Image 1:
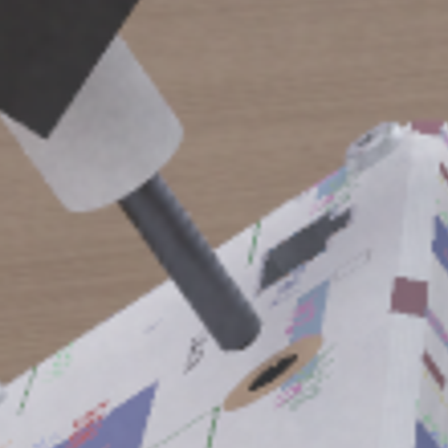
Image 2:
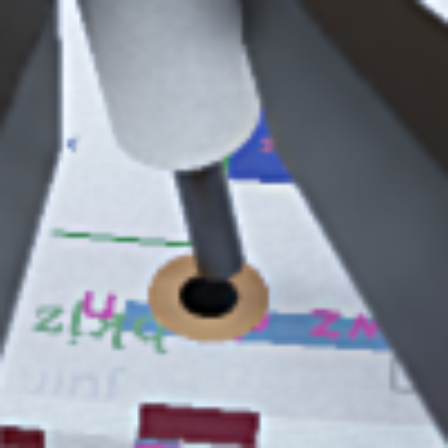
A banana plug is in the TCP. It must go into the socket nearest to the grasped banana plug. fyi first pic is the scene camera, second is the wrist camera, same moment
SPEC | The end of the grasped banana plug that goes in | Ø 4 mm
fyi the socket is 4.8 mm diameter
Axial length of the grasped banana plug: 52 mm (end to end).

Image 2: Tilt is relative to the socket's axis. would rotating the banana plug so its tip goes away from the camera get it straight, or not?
no
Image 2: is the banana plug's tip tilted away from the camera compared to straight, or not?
yes
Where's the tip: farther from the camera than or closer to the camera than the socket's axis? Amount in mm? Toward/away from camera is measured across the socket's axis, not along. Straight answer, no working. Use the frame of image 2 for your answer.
0.5 mm farther
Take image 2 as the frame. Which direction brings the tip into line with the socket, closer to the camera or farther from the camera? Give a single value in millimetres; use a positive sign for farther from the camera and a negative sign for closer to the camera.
-0.5
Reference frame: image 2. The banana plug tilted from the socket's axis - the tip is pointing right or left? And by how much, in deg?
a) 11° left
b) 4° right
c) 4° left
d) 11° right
d
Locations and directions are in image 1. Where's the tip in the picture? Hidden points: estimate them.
(244, 340)
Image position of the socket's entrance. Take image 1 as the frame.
(272, 373)
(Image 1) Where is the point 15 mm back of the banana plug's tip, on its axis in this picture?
(143, 194)
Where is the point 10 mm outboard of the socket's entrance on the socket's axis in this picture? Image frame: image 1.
(199, 272)
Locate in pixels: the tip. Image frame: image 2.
(221, 265)
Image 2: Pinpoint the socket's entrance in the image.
(208, 296)
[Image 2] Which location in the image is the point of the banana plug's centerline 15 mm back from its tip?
(192, 140)
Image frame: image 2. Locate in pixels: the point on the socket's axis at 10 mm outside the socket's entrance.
(215, 211)
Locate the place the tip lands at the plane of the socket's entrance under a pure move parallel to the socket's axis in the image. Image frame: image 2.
(218, 292)
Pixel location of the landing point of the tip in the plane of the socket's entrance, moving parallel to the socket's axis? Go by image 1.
(268, 373)
